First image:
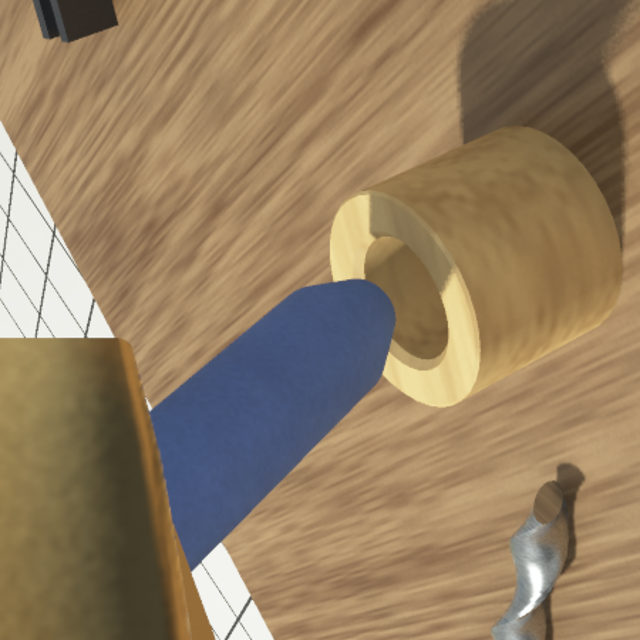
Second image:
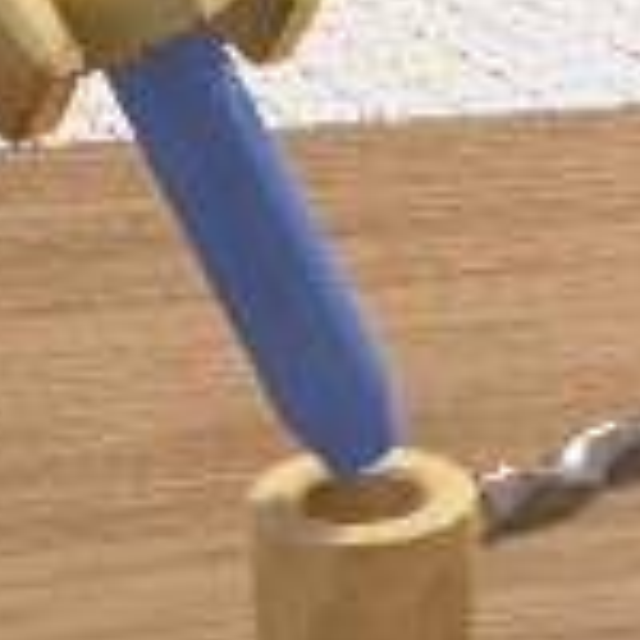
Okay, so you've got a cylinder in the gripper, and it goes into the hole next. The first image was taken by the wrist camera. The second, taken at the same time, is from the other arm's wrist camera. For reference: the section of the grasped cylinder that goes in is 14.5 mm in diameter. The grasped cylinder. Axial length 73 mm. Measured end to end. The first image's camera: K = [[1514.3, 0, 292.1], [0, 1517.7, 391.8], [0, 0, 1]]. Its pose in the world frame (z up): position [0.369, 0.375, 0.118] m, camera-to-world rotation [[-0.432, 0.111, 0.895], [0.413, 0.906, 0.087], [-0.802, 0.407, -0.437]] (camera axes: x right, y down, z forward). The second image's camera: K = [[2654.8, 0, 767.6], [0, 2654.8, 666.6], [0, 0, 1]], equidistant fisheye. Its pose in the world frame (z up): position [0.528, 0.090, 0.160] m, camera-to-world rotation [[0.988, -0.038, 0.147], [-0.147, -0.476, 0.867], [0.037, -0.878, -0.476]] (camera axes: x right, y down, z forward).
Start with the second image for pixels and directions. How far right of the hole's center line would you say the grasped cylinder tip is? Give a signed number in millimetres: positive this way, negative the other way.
0.7
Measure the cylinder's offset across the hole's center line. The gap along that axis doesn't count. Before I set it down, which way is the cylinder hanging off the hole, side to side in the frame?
Right
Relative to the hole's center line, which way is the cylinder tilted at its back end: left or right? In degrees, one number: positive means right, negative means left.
-25
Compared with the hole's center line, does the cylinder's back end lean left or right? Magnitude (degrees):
25 deg left
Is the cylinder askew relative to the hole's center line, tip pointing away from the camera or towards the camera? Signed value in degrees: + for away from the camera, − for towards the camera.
-9
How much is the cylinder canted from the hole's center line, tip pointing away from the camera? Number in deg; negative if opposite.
-9
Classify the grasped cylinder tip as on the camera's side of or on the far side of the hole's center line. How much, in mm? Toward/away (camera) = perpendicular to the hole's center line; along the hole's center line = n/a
0.8 mm to the camera's side
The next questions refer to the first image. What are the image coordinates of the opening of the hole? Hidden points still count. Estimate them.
x=399, y=301
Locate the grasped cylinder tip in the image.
x=362, y=312
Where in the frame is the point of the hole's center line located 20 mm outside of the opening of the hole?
x=265, y=368
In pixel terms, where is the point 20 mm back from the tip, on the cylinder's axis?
x=281, y=386
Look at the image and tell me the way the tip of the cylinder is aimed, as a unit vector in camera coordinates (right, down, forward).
[0.48, -0.45, 0.75]
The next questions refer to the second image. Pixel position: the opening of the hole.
x=361, y=492
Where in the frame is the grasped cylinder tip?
x=366, y=459
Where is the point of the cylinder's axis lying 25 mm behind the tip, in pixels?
x=274, y=278
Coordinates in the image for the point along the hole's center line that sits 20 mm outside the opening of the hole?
x=356, y=340
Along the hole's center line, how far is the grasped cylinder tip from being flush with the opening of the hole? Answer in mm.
4.8 mm
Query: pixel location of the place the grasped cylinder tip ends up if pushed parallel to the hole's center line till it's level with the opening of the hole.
x=367, y=494
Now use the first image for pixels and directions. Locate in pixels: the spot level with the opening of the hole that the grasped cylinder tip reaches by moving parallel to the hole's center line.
x=393, y=297
